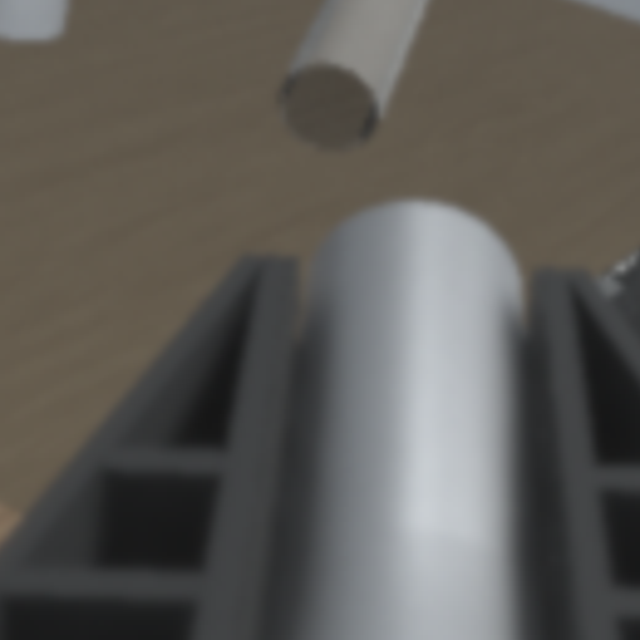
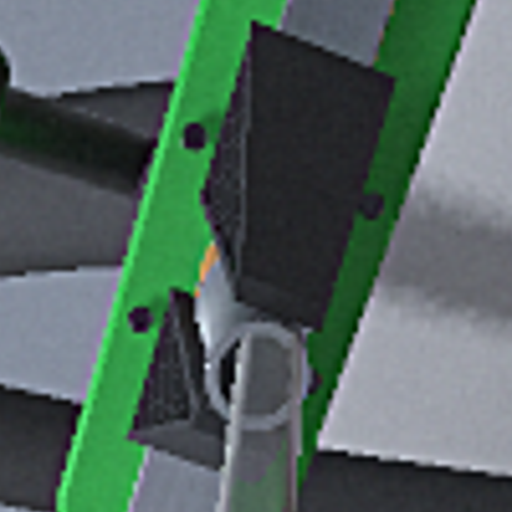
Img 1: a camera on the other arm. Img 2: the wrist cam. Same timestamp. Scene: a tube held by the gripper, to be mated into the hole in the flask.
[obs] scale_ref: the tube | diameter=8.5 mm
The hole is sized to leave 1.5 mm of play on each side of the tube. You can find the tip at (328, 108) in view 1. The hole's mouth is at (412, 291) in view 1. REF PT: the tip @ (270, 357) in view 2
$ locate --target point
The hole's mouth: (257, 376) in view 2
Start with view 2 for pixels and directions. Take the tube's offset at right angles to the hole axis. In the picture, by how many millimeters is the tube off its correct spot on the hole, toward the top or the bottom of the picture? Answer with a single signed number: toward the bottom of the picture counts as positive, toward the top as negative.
-7.3 mm
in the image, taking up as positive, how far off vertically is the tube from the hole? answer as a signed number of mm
+7.3 mm
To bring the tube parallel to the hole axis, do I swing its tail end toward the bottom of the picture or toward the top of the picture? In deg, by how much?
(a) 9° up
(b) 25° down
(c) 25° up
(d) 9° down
a
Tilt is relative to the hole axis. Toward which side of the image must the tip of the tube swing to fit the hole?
Left
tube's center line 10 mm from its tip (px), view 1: (353, 54)
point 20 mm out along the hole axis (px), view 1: (416, 145)
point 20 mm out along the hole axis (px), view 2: (258, 409)
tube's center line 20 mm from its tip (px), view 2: (265, 417)
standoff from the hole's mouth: 23.5 mm
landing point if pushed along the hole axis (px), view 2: (267, 322)
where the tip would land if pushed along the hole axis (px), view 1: (307, 275)
